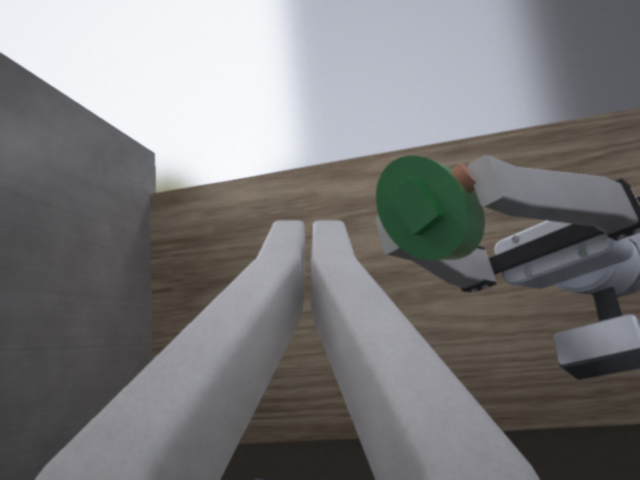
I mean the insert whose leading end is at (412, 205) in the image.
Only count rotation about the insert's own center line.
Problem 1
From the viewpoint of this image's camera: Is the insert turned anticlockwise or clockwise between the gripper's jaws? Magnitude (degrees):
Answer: Anticlockwise, 14 degrees
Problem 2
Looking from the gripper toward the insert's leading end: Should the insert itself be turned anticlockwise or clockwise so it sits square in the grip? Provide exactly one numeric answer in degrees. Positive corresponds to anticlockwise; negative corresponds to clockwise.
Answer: 14
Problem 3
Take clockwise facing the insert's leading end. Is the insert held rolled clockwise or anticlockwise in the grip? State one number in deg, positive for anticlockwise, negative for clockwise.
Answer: 14
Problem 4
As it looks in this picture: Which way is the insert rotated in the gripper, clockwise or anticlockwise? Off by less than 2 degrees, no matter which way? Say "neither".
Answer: Anticlockwise
